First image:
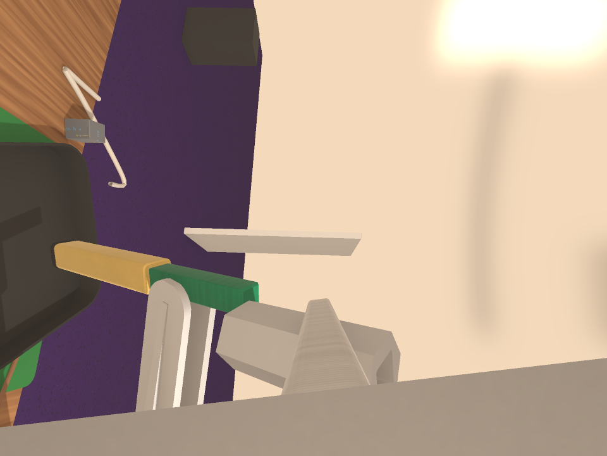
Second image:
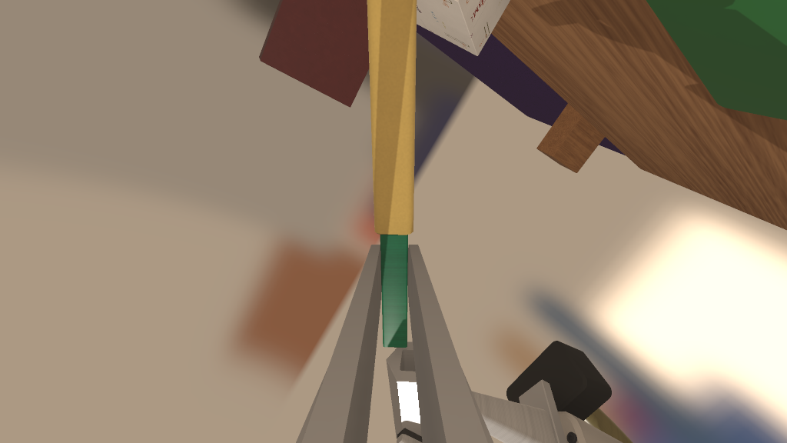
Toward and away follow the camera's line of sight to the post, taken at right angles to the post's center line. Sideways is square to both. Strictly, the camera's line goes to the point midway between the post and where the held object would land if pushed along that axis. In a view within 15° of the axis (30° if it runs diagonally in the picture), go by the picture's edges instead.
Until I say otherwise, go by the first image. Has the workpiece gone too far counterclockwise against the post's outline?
Yes

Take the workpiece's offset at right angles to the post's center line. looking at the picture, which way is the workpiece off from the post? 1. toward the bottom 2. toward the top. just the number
1

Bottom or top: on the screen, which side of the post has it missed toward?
bottom

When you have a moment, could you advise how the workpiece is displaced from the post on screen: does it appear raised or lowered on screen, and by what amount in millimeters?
Lowered, 11.4 mm

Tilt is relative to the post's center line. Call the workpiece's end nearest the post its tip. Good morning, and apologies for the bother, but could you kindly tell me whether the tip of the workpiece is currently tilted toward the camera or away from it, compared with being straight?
Away

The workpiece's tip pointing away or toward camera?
away

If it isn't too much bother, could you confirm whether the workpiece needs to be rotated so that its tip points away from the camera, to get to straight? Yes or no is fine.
No

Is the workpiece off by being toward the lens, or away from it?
Toward the lens, 1.7 mm.
